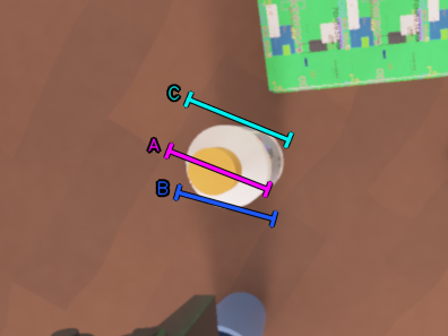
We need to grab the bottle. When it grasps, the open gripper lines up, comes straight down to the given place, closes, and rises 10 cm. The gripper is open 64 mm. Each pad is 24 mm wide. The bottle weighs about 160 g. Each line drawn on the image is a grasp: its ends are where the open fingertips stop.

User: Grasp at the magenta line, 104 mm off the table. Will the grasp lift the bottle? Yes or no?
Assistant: Yes
